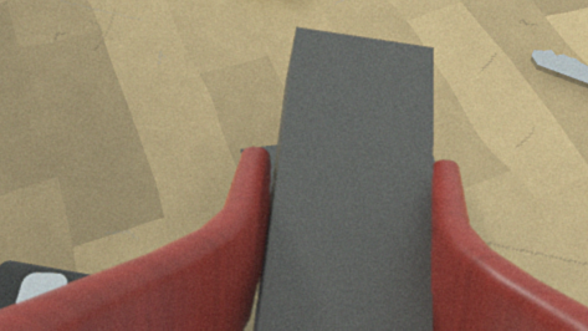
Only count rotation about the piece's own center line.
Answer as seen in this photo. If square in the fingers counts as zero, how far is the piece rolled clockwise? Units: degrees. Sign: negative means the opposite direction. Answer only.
7
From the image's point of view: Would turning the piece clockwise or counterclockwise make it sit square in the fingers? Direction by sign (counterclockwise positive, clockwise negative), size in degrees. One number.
7
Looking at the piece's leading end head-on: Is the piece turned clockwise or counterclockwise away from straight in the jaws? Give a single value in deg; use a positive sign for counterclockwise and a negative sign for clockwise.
7
